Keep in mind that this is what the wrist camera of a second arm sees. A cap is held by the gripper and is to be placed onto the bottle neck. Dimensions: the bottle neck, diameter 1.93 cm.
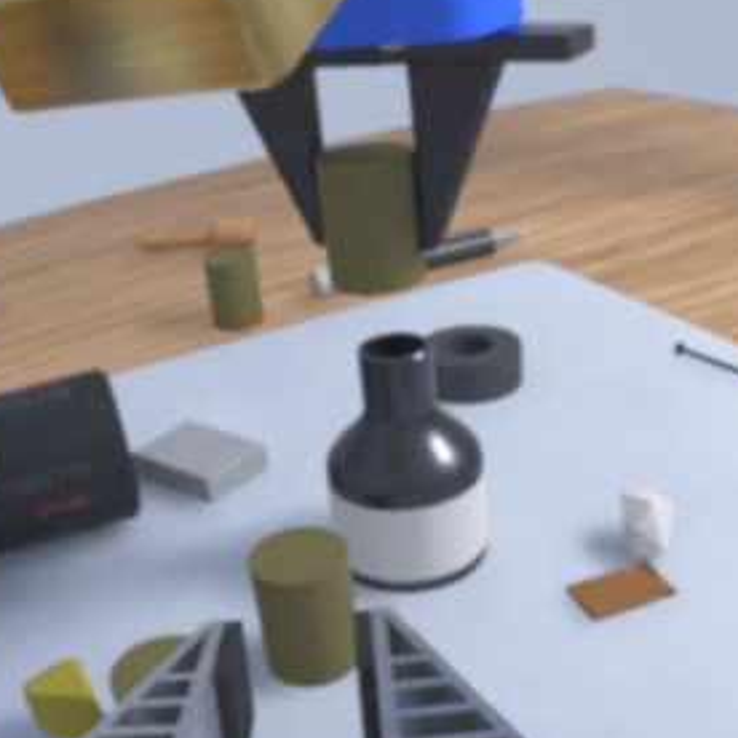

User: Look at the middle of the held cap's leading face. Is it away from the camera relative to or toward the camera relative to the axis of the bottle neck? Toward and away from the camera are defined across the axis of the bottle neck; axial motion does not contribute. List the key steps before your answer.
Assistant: Lower end at [378, 279], bottle neck at [393, 345]
Gap along the axis ≈ 20.0 mm
Pushed straight on, it lands at [385, 355]
Its miss has a component of 8.4 px toward the camera
Scale that way ≈ 1.56 px/mm
Offset = 8.4 / 1.56 = 5.4 mm
Answer: toward
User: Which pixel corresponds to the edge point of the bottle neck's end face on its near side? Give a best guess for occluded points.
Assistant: [395, 361]
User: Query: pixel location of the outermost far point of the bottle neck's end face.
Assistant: [392, 331]
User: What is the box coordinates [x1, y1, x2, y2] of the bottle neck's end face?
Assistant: [356, 331, 431, 361]
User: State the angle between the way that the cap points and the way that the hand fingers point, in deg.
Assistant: 0°
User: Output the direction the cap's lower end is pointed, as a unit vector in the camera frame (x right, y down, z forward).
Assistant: [0.11, 0.89, 0.44]
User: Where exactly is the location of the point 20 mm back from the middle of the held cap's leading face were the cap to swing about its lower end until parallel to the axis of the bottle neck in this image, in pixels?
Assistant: [369, 200]
